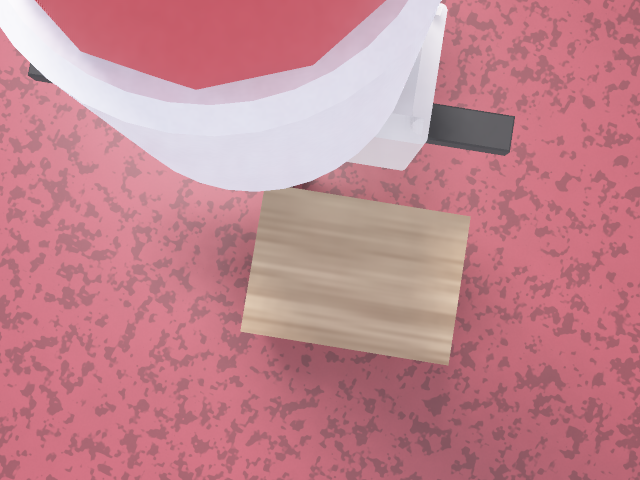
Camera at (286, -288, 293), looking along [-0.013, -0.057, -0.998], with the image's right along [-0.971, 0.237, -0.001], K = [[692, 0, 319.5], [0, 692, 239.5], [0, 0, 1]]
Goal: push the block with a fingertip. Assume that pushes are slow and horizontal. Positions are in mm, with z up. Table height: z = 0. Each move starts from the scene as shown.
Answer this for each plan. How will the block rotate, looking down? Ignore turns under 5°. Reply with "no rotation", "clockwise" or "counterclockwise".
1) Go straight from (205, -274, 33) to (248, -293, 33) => counterclockwise
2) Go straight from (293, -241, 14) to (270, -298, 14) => no rotation
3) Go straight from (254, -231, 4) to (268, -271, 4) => counterclockwise
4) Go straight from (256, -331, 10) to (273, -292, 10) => no rotation
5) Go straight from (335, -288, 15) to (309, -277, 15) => counterclockwise
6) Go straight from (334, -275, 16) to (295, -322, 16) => clockwise
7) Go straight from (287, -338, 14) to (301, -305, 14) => counterclockwise
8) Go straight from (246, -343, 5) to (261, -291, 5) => clockwise
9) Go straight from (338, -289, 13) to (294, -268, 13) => counterclockwise
